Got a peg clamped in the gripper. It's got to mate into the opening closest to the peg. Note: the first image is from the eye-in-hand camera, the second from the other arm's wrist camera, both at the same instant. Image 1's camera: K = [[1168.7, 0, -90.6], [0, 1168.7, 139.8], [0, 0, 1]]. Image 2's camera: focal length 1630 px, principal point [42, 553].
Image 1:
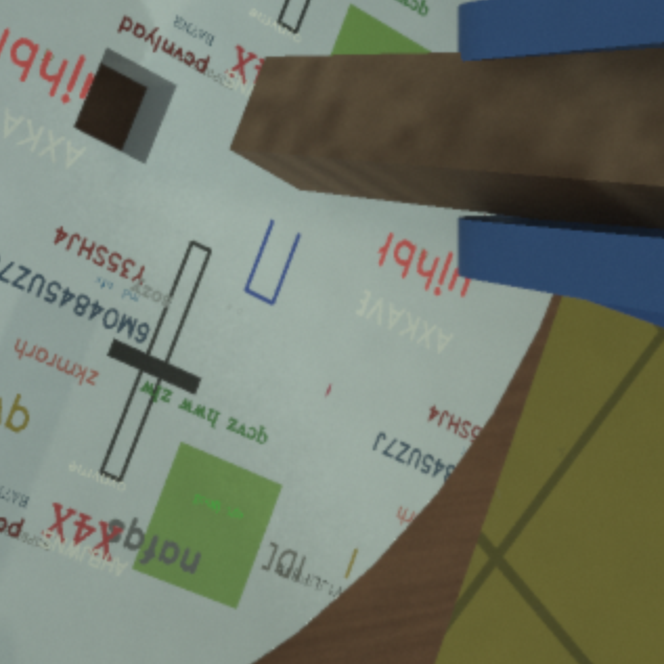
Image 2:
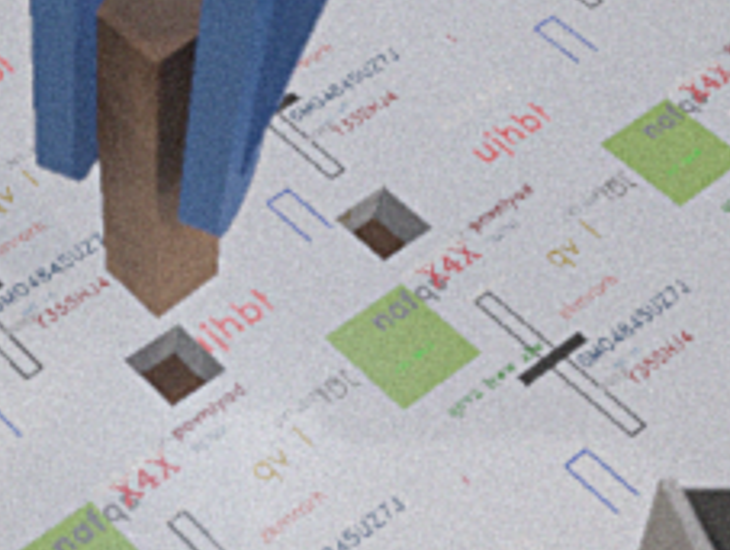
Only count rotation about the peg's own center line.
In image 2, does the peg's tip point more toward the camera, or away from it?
away

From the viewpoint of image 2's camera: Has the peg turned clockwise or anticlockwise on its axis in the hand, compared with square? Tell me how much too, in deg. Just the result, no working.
clockwise, 24.4 deg

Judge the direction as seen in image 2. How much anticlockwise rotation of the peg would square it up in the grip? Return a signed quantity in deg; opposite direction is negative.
24.4
